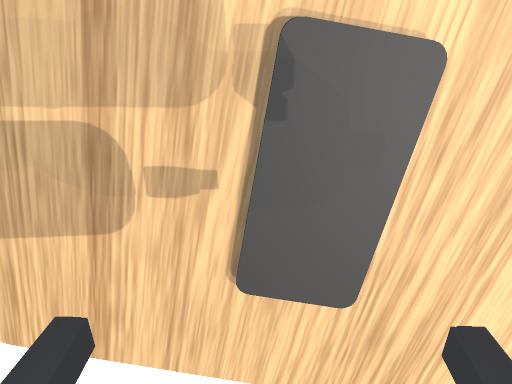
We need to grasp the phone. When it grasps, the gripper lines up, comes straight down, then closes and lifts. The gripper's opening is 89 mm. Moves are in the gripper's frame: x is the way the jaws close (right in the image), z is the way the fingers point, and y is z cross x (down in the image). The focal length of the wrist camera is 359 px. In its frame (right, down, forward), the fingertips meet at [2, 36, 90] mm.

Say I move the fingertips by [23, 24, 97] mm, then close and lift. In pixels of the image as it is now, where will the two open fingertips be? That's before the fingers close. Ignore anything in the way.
[226, 221] and [397, 223]

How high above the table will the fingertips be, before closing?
7 mm

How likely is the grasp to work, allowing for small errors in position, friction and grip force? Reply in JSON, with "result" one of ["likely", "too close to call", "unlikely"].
{"result": "too close to call"}
